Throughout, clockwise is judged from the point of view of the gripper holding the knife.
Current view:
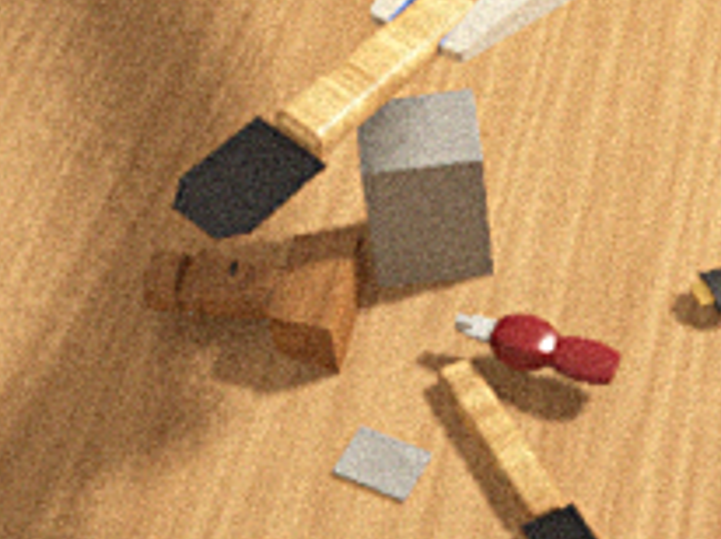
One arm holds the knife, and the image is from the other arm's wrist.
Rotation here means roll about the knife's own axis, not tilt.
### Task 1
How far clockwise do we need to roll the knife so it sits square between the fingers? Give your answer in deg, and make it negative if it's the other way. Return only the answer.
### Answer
11
